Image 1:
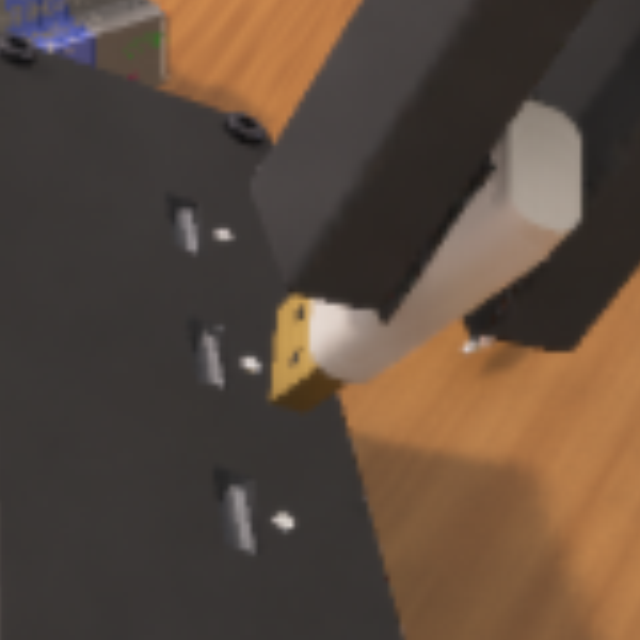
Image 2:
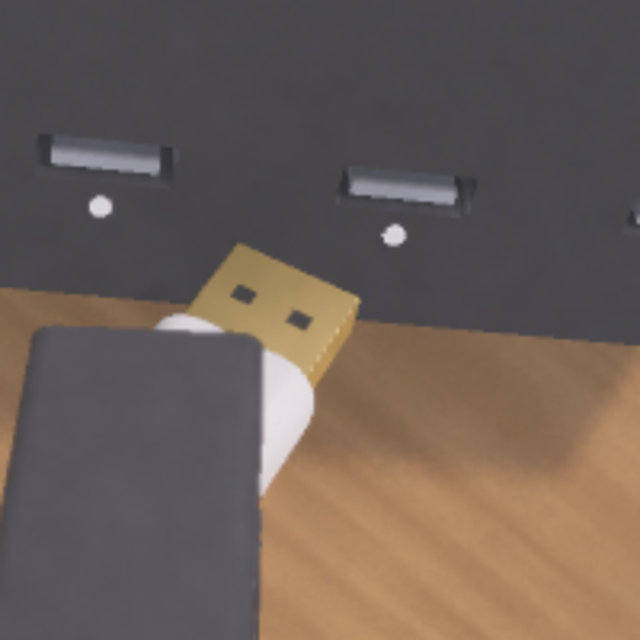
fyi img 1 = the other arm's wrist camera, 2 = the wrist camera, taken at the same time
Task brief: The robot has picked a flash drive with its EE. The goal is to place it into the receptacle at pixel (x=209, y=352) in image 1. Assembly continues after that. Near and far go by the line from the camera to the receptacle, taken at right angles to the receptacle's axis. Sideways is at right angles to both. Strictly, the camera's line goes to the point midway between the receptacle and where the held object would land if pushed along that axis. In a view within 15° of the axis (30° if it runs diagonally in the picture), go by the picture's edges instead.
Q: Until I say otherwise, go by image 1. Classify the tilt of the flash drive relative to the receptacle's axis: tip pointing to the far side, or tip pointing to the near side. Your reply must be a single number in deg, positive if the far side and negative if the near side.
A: 25

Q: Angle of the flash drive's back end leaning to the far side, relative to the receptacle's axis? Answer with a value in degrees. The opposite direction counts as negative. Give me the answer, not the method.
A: -25
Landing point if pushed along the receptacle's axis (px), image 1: (256, 417)
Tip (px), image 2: (295, 286)
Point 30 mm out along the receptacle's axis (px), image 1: (327, 150)
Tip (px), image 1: (291, 360)

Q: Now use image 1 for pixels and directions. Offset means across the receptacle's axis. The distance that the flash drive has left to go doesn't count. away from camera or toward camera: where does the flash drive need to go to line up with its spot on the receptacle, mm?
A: away from camera, 7 mm

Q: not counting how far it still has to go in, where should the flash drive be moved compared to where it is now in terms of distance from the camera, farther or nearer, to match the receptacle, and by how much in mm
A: farther, 7 mm

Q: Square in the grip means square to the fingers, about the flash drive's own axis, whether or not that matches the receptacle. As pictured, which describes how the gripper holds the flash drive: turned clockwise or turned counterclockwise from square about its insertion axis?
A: It's held turned clockwise from square.
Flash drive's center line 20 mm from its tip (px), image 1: (383, 290)
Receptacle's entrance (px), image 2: (406, 192)
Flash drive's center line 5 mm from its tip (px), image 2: (270, 320)
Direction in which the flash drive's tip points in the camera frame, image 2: [0.43, -0.61, 0.66]
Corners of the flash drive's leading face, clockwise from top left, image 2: (238, 240), (361, 296), (351, 332), (230, 276)
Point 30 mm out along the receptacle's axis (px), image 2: (441, 447)
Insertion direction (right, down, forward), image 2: [-0.03, -0.73, 0.68]

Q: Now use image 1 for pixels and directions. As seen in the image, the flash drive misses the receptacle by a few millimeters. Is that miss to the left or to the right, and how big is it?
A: To the right, 8 mm

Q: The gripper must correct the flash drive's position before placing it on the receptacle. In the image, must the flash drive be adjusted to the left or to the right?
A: To the left
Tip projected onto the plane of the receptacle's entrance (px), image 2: (290, 219)
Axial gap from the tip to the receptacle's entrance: 9 mm

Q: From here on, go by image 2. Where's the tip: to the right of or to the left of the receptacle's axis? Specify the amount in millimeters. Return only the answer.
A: Left, 11 mm

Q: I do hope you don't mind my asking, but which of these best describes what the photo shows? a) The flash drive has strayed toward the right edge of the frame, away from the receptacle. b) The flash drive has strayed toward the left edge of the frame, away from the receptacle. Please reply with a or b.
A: b

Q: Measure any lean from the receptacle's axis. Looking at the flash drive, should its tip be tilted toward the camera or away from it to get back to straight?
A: toward
